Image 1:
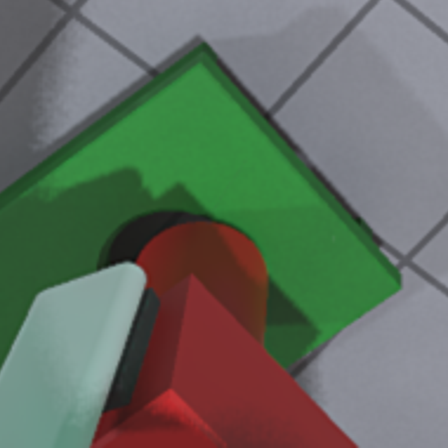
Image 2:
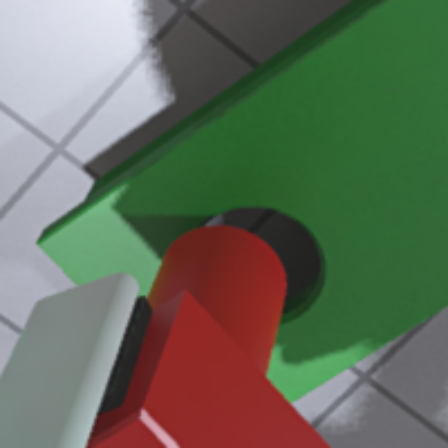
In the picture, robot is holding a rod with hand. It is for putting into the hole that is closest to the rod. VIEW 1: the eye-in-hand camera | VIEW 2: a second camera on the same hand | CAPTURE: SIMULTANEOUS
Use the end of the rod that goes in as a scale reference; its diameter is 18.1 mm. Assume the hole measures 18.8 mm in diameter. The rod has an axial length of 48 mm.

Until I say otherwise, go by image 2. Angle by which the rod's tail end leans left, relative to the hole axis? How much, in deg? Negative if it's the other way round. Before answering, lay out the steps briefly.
Leading end at [223, 280]
20 mm back along its center line: [190, 381]
If it were straight, that would be at [196, 380]
The difference has a component of 5.1 px left
At about 8.07 px/mm, that's 5.1 / 8.07 = 0.6 mm
Its tail end leans asin(0.6 / 20) = 2° that way, so its leading end points right
Final answer: 2
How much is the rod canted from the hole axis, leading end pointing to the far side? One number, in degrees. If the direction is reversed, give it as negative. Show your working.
Leading end at [223, 280]
20 mm back along its center line: [190, 381]
If it were straight, that would be at [196, 380]
The difference has a component of 2.8 px to the far side
At about 6.64 px/mm, that's 2.8 / 6.64 = 0.4 mm
Its tail end leans asin(0.4 / 20) = 1° that way, so its leading end points to the near side
Final answer: -1
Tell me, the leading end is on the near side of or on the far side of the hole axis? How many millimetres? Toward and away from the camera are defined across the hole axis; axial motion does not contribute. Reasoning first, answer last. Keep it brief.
Image 2: leading end at [223, 280], hole at [254, 267]
Image 1: leading end at [200, 281], hole at [172, 275]
Let g be the gap along the axis, d the offset away from image 2's camera, and s the offset to the right in image 2
s ≈ -3.9 mm
In image 2 it looks 2.5 mm out along the axis: 0.59 g + 0.81 d + 0.02 s = 2.5
In image 1 it looks 0.0 mm out along the axis: 0.58 g - 0.81 d + 0.02 s = 0.0
Solving: g = 2.3 mm, d = 1.5 mm
Final answer: far side, 1.5 mm
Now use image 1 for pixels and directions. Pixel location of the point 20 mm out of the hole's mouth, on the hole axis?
[146, 375]
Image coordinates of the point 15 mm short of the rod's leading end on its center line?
[188, 354]
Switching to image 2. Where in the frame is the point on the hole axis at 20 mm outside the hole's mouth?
[232, 364]
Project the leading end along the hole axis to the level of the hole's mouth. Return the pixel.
[225, 270]
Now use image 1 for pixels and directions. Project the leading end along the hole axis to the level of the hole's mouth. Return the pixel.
[203, 271]
